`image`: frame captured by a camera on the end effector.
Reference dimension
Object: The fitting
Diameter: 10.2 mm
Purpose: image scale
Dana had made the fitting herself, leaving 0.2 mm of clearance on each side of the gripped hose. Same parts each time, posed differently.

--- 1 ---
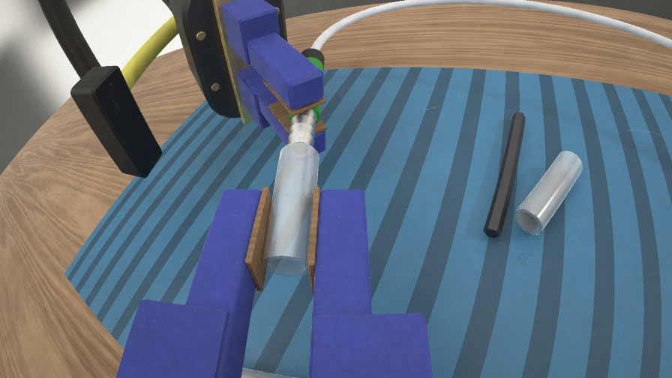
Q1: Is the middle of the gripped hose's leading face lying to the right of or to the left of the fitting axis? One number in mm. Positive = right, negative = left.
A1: 0.1
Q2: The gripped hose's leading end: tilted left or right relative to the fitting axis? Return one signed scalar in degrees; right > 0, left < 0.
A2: 0
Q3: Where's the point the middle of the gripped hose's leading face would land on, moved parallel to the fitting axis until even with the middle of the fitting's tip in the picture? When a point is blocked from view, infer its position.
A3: (300, 149)

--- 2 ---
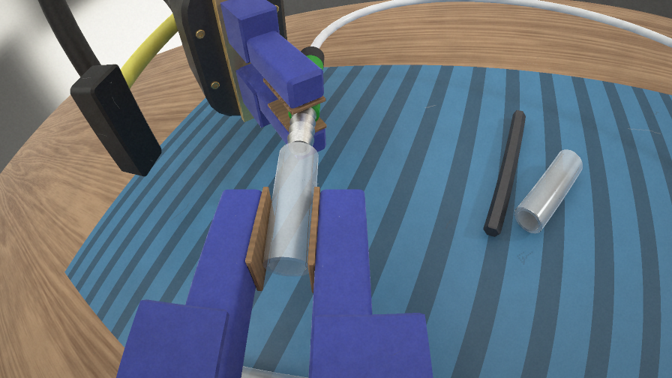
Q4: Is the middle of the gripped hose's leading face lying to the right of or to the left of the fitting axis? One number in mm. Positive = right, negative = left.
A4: 0.0
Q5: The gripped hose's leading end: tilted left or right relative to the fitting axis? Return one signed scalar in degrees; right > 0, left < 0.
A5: 0
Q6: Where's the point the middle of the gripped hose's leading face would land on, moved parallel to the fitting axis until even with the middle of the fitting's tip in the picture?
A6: (299, 148)

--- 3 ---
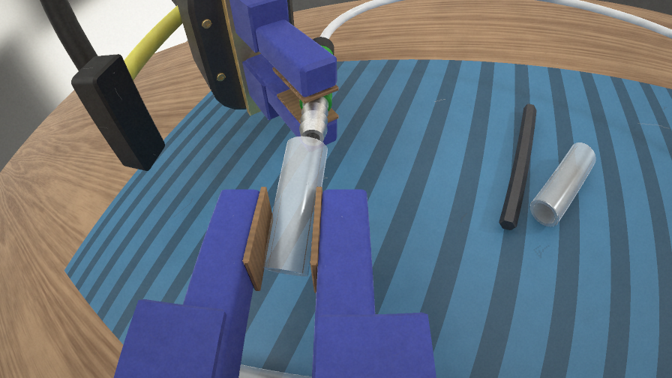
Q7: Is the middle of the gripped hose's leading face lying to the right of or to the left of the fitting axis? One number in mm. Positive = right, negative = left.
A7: -1.5
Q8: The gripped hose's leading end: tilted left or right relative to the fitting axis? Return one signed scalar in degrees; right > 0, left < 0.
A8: 5
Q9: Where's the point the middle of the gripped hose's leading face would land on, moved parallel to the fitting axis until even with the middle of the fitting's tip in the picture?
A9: (308, 137)

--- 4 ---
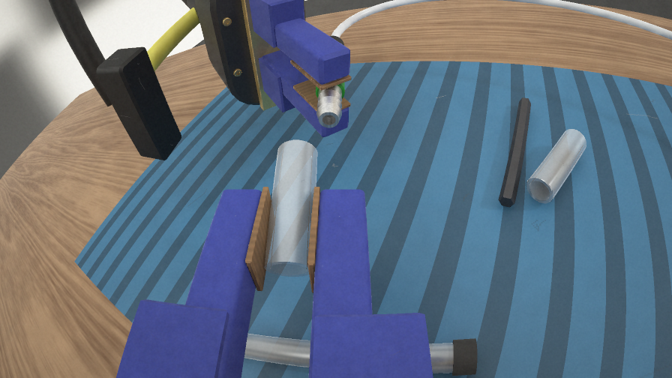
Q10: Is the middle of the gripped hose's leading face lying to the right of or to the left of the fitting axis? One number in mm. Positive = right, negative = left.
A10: -10.4
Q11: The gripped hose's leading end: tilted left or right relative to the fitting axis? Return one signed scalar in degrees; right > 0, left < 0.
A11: -1
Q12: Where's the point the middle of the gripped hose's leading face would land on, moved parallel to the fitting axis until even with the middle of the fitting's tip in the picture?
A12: (302, 120)

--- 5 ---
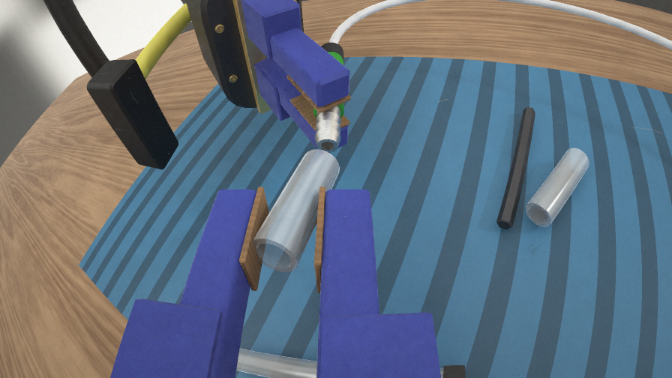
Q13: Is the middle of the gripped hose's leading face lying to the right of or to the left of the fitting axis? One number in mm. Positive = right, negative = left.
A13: -2.0
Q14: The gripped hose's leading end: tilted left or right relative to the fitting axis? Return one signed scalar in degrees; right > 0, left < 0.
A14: 16
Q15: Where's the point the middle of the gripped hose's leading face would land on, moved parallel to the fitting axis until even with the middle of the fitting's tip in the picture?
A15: (322, 146)
